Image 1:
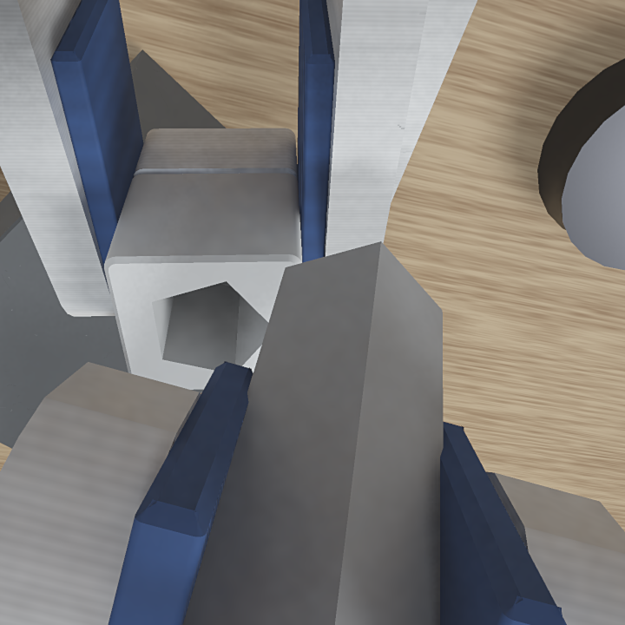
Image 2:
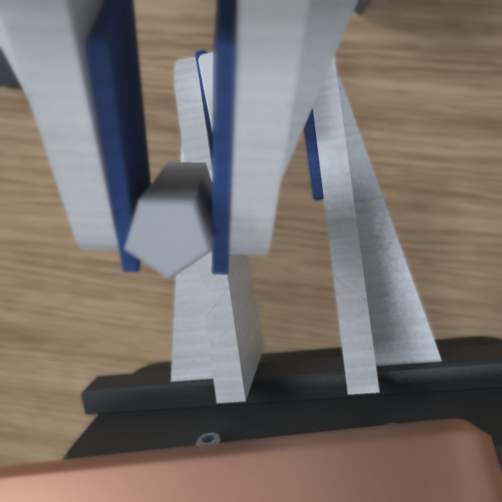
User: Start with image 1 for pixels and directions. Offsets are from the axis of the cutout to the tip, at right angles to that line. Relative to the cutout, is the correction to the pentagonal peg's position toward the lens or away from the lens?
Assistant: Away from the lens

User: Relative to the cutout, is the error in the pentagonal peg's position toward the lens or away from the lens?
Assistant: Toward the lens

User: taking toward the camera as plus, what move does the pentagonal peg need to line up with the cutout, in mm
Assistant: -13 mm

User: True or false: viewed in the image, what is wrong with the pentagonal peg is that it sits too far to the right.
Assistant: True

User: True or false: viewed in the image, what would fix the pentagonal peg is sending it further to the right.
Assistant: False

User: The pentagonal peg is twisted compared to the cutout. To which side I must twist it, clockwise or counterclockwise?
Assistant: Clockwise

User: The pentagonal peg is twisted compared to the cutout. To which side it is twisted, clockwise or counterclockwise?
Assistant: Counterclockwise

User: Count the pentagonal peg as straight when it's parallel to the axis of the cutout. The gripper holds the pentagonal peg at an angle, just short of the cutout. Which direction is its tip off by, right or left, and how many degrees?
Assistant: Right, 11 degrees

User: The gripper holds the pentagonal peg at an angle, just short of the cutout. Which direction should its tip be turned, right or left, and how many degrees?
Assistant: Left, 11 degrees
